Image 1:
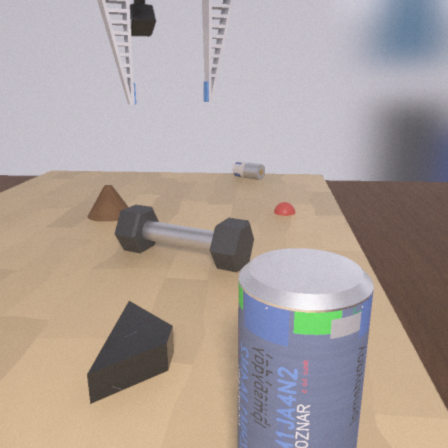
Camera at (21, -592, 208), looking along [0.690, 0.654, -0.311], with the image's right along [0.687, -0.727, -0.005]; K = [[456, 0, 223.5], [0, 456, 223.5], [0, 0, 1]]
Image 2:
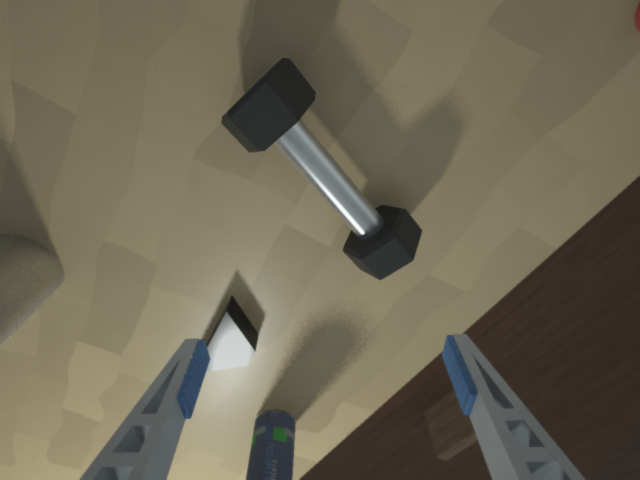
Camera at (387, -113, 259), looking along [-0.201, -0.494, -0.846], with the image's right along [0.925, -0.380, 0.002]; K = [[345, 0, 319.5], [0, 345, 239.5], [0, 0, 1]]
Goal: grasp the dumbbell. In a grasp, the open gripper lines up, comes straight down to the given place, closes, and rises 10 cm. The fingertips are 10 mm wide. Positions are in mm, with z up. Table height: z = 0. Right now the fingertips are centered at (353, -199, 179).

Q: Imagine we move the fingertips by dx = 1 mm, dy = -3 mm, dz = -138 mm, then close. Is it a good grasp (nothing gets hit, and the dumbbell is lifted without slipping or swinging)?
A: No.
